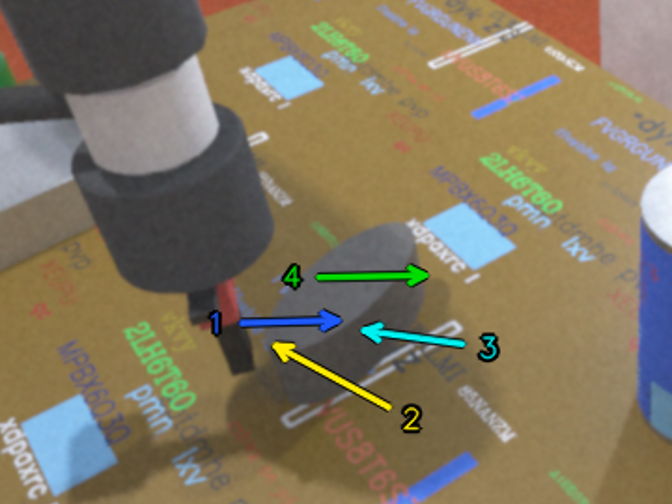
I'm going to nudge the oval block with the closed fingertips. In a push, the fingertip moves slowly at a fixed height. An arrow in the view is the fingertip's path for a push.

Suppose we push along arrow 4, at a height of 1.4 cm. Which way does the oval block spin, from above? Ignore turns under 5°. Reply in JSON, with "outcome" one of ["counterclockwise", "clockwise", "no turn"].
{"outcome": "clockwise"}
